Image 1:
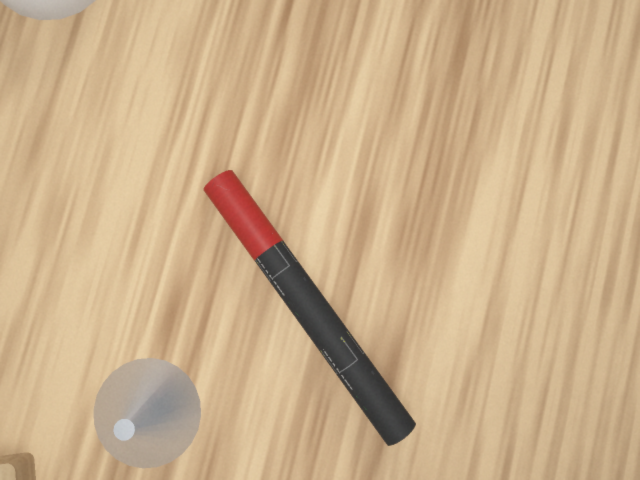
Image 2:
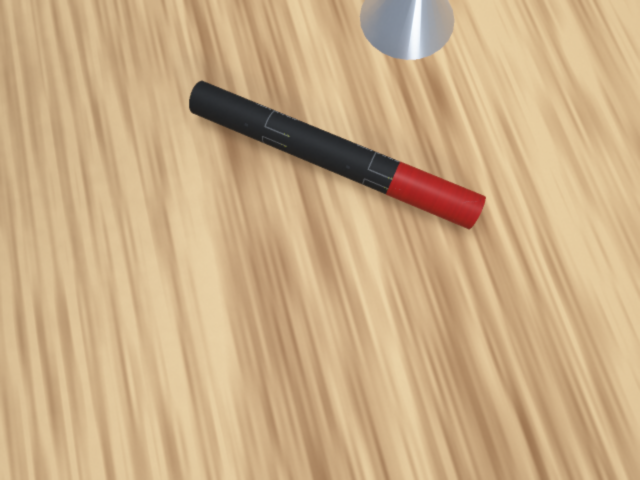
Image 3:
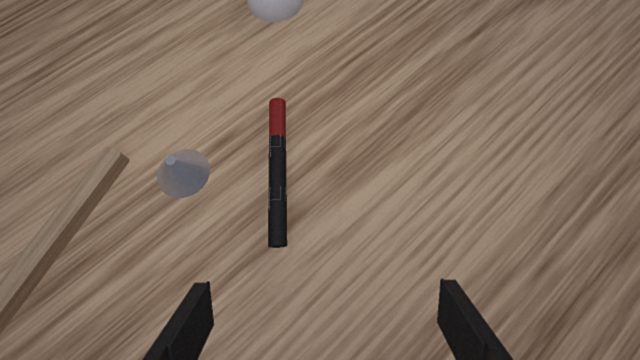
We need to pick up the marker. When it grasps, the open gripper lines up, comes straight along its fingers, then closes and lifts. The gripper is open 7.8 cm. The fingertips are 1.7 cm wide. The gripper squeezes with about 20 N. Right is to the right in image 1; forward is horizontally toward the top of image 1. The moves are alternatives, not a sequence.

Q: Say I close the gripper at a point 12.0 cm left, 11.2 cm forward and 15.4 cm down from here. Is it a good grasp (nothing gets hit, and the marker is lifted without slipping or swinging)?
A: Yes.

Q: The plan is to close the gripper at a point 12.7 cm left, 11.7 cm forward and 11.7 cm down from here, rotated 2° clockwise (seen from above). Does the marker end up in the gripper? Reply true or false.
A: false

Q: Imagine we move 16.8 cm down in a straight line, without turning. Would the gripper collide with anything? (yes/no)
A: yes
